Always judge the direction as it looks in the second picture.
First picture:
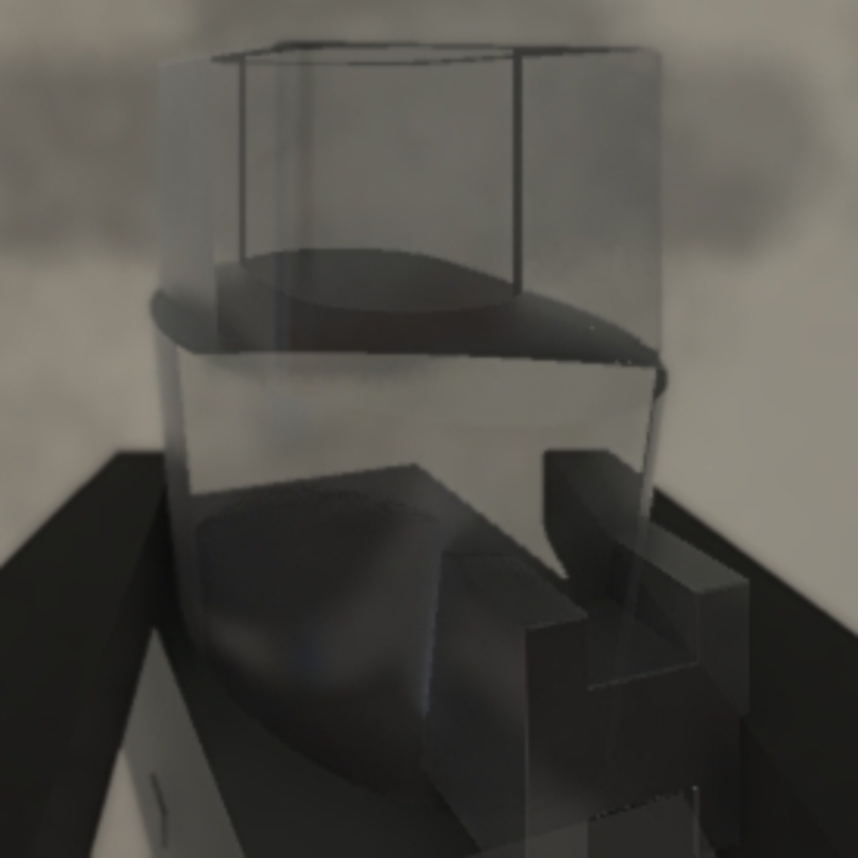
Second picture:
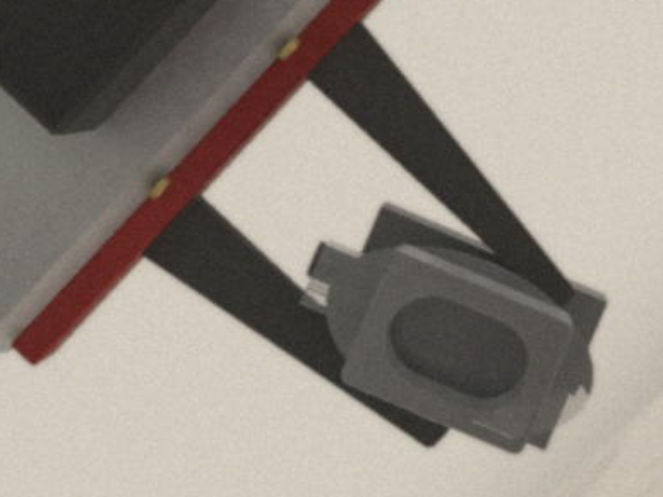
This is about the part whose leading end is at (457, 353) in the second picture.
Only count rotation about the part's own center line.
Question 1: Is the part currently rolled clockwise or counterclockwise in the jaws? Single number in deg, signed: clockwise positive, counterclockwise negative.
-20

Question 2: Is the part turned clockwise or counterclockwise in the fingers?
Counterclockwise
